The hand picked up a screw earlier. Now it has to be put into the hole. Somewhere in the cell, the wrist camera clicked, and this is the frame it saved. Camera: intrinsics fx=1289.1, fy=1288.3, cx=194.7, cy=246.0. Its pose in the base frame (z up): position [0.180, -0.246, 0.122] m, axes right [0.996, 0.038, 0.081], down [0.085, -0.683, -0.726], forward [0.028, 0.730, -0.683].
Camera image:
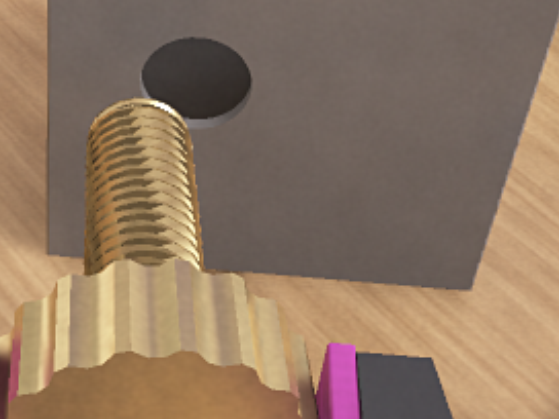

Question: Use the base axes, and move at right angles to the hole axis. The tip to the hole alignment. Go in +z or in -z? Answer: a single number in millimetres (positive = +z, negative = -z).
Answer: +0.6
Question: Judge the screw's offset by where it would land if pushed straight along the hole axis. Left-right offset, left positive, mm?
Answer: 6.0 mm
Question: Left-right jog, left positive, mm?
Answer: -6.0 mm
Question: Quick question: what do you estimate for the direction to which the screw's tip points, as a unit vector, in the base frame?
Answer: [-0.09, 0.99, -0.09]
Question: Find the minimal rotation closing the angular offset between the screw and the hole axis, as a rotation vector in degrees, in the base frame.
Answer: [5, 0, -5]
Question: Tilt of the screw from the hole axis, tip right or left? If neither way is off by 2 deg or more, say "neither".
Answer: Left
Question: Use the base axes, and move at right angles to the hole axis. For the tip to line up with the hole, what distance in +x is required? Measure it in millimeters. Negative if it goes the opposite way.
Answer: +6.0
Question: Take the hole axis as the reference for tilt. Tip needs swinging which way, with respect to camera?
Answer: Toward the camera.
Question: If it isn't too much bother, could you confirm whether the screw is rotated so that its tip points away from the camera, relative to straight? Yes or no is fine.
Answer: Yes
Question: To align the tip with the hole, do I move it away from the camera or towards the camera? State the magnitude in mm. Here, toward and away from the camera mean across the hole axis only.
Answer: Towards, 0.6 mm
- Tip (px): (138, 139)
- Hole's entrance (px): (196, 84)
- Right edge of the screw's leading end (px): (189, 141)
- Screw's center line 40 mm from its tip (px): (149, 391)
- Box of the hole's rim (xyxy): [140, 37, 252, 128]
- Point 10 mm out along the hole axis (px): (192, 136)
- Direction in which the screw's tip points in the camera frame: [-0.06, -0.62, 0.78]
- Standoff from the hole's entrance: 10.7 mm
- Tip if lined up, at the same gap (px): (192, 140)
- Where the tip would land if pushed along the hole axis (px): (145, 83)
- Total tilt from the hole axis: 7 deg
